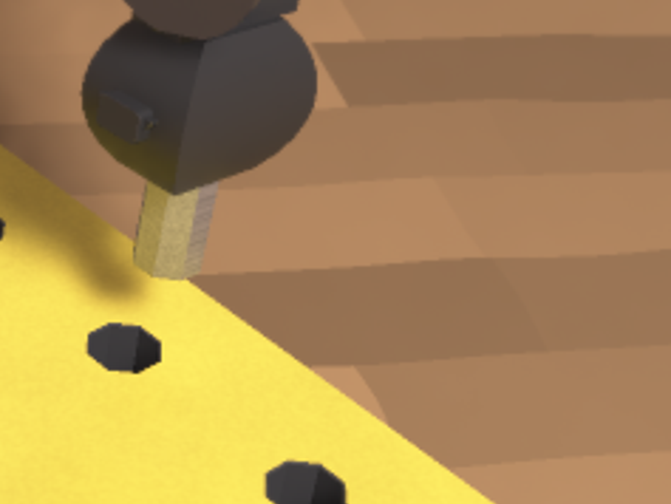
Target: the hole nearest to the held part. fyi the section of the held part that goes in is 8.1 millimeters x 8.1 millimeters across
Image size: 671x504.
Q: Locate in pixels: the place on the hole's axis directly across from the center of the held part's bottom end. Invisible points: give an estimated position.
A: [134, 274]
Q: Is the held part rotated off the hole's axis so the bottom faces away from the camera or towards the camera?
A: towards
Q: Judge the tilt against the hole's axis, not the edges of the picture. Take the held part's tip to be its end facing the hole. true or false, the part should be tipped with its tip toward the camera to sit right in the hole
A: false
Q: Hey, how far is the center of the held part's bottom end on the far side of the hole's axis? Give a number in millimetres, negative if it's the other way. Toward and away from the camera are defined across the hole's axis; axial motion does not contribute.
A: 3
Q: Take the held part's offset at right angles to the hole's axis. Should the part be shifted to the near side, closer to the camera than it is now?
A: Yes
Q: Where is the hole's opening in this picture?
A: [124, 347]
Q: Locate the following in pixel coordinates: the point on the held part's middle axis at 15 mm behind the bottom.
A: [187, 154]
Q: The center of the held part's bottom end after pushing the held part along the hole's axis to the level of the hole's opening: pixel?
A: [154, 335]
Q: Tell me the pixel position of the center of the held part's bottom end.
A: [165, 262]
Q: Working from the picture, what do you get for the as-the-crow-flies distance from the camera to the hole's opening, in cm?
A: 22.4 cm
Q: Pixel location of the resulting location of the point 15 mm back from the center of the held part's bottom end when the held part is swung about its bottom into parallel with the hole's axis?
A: [181, 161]
